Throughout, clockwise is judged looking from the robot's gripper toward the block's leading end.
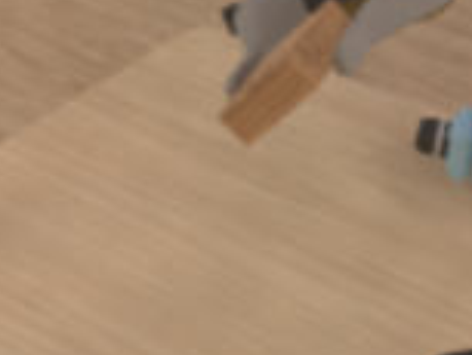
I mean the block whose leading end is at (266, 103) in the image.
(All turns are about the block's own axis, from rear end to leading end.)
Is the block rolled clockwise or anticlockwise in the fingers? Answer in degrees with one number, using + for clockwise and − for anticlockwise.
+23
